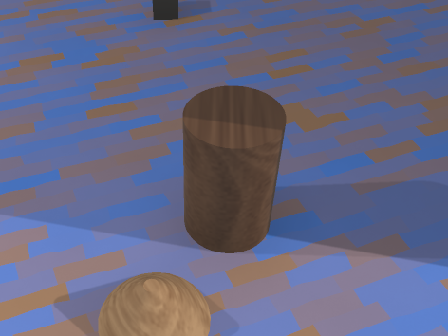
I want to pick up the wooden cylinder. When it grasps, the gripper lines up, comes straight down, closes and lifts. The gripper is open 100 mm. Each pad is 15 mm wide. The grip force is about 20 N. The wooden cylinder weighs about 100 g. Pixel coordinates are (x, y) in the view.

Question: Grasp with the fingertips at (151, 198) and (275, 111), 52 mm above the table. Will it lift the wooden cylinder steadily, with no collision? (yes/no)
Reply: yes
